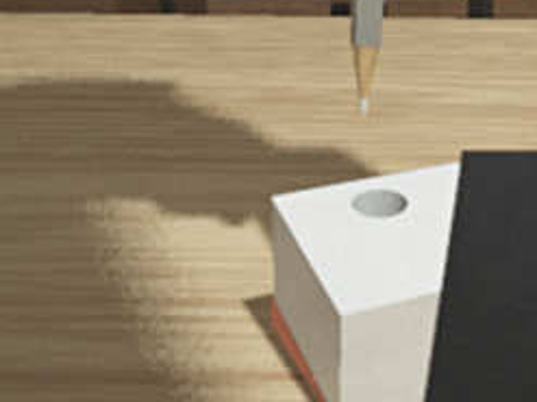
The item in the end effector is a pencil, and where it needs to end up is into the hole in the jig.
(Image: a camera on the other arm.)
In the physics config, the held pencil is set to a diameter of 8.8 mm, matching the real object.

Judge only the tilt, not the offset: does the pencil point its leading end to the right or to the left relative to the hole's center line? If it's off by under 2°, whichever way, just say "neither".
neither

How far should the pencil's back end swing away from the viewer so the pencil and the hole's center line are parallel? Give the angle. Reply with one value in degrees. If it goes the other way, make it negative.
-18

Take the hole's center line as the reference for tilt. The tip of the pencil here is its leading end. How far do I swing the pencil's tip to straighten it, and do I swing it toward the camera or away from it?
18°, away from the camera

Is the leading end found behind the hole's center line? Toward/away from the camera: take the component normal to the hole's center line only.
yes

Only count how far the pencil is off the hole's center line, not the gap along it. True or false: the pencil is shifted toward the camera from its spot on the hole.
False
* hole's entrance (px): [380, 203]
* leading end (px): [363, 115]
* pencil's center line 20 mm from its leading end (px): [365, 45]
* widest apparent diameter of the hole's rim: 58 px
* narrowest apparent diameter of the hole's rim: 30 px
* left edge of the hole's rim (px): [351, 203]
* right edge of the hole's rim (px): [408, 203]
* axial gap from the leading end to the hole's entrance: 26.4 mm
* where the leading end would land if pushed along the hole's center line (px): [361, 196]
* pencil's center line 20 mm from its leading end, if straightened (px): [364, 50]
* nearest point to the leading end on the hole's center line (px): [382, 122]
